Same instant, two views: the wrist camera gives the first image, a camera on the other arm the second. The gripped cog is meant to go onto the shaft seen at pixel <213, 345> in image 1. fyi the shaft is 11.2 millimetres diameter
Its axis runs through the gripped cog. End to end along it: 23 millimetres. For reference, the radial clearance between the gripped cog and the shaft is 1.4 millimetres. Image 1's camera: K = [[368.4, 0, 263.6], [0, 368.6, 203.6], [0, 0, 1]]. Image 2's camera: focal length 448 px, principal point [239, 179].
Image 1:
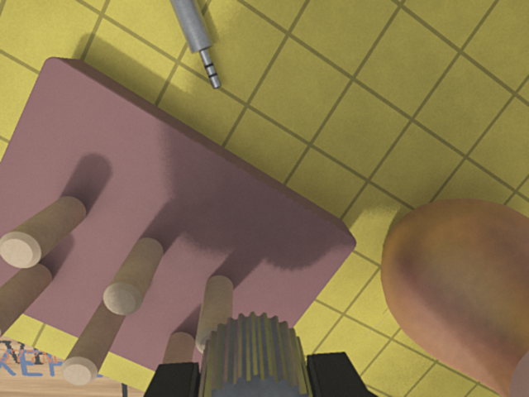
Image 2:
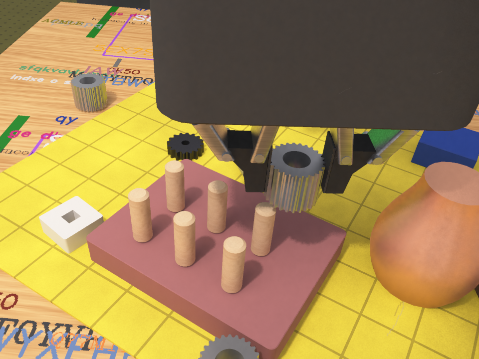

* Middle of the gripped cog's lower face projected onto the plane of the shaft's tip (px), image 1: [252, 336]
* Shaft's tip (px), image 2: [266, 207]
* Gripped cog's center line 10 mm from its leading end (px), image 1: [254, 380]
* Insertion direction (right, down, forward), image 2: [-0.06, 0.77, 0.64]

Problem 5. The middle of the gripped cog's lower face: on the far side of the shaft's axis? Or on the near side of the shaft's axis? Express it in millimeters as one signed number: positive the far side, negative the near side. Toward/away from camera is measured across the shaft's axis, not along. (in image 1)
-3.5
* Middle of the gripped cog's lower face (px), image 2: [290, 194]
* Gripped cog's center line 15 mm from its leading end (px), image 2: [294, 172]
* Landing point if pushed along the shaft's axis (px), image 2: [288, 204]
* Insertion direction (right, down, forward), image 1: [-0.06, -0.33, 0.94]
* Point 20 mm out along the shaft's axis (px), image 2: [270, 178]
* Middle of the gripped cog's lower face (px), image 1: [253, 353]

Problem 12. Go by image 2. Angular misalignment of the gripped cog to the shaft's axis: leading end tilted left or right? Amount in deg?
0°
